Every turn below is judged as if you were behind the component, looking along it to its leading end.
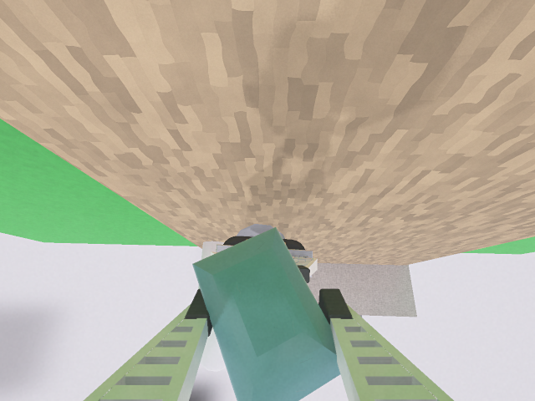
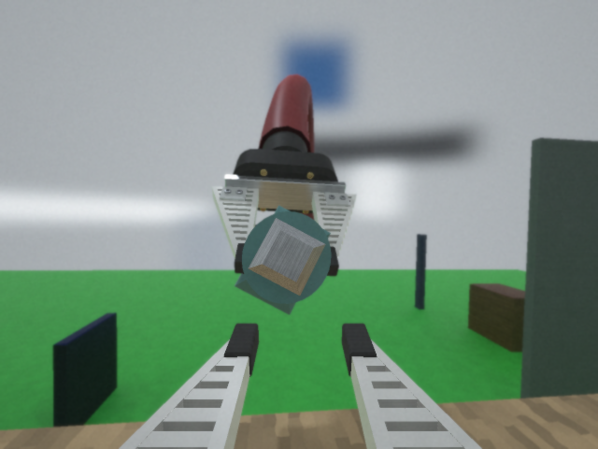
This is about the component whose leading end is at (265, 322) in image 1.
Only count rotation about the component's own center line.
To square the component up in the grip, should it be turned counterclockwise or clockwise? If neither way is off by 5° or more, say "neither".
clockwise
